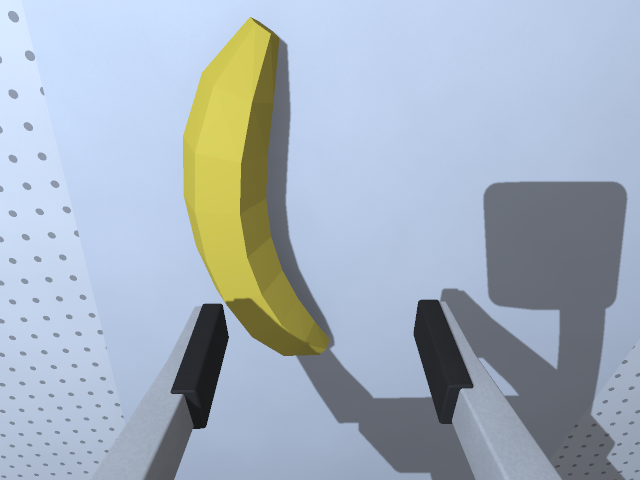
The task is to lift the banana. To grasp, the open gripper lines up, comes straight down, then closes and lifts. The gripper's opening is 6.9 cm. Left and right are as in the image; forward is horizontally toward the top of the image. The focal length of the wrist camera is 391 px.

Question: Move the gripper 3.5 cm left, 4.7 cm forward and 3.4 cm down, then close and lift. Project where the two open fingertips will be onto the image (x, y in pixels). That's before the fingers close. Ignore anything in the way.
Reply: [133, 165] and [317, 162]

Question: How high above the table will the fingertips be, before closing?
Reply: 0.8 cm

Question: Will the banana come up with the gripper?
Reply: Yes

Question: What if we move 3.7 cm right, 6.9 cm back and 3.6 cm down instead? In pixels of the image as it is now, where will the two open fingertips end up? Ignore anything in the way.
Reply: [324, 369] and [453, 366]

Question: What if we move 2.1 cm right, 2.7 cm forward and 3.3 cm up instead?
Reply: [269, 330] and [536, 325]

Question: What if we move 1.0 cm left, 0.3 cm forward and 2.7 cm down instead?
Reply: [213, 269] and [377, 266]

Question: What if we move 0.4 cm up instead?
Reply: [224, 329] and [418, 325]

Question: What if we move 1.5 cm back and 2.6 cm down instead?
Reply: [241, 303] and [398, 300]

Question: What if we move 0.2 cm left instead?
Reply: [220, 321] and [409, 317]

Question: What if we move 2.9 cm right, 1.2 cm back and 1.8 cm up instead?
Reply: [306, 382] and [507, 379]
